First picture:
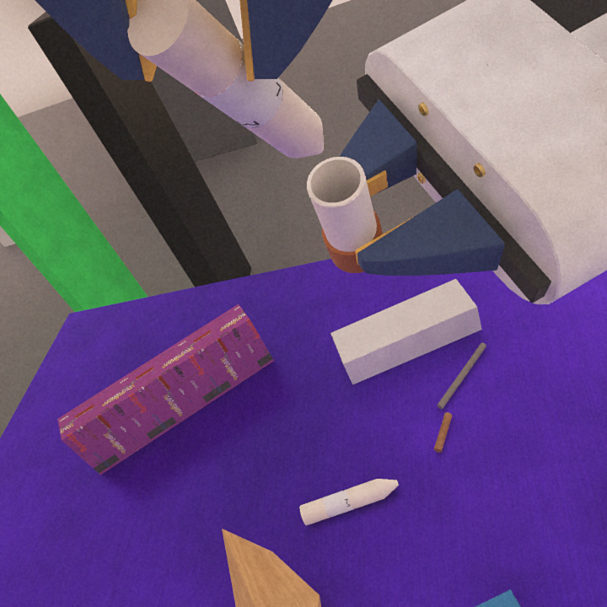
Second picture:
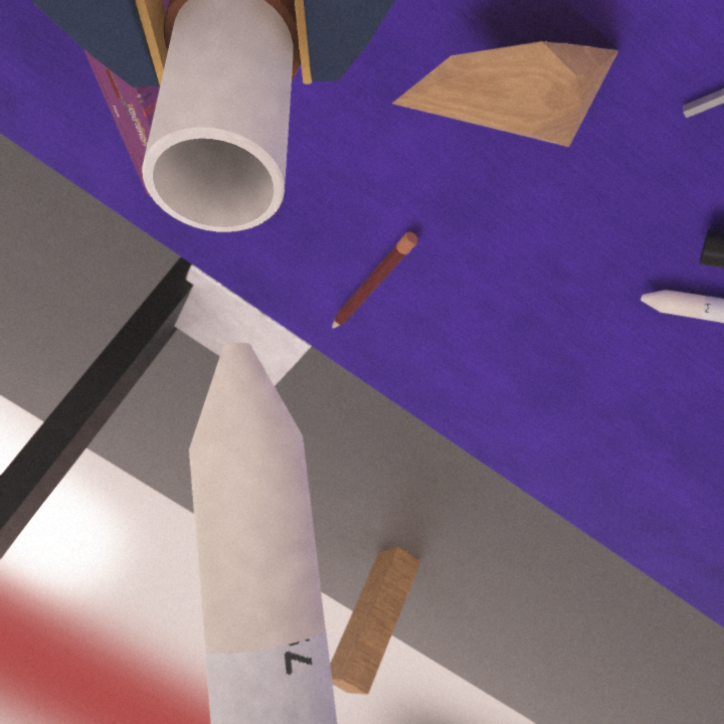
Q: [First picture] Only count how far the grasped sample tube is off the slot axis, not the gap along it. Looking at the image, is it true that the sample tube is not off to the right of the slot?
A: Yes
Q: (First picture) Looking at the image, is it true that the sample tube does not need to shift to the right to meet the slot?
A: No
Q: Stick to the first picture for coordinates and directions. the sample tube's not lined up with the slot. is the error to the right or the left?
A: to the left
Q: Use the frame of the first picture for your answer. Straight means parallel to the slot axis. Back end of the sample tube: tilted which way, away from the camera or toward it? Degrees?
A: Toward the camera, 12°
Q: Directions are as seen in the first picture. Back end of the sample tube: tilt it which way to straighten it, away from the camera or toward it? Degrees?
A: Away from the camera, 12°
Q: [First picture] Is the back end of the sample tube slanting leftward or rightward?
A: It slants leftward.
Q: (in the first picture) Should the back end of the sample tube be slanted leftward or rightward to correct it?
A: It should be slanted rightward.
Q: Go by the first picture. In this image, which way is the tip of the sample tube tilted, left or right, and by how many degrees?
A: Right, 16 degrees
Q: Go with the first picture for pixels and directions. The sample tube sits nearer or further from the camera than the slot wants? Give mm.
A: Nearer, 5.4 mm.
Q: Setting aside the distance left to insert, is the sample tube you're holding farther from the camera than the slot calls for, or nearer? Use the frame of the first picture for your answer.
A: Nearer
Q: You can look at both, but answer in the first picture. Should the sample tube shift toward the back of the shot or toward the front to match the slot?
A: Toward the back
